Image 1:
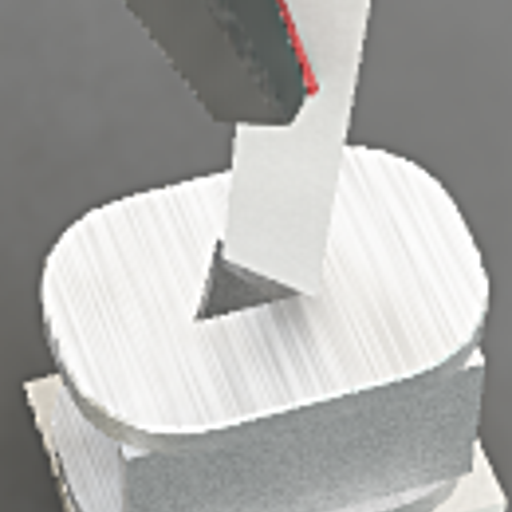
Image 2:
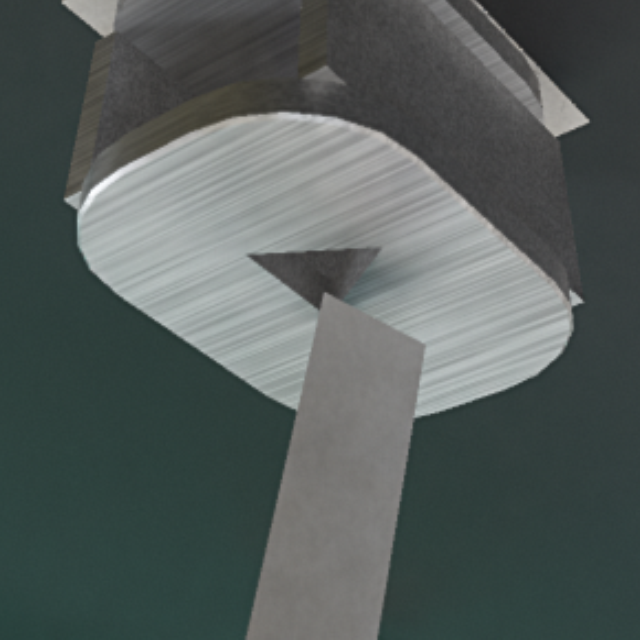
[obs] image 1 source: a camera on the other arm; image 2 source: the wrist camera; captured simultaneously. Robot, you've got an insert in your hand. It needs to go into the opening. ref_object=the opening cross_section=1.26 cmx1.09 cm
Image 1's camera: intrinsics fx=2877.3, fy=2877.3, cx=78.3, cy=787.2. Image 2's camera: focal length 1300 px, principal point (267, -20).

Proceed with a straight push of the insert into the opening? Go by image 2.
Not yet. Tilt the insert's tail end 11° right and 7° towards the camera, pivoting on its tip. Twist it 42° counterclockwise, as seen from its tail end. Shift the insert 3.3 mm left and 4.0 mm towards the camera. Then slide it straight in.
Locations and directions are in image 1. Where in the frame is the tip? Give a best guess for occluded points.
(281, 253)
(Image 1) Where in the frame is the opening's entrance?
(237, 284)
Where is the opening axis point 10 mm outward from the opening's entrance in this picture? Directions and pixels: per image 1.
(237, 225)
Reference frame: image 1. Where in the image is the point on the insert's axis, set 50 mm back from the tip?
(319, 3)
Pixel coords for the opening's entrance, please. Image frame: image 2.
(319, 274)
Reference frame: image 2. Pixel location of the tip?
(354, 327)
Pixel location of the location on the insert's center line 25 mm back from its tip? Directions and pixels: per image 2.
(296, 611)
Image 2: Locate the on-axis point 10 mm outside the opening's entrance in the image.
(317, 371)
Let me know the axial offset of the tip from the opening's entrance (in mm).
3.0 mm
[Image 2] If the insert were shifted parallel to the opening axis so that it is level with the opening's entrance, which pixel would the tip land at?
(354, 299)
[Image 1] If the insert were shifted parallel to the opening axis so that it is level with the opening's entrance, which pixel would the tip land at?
(281, 271)
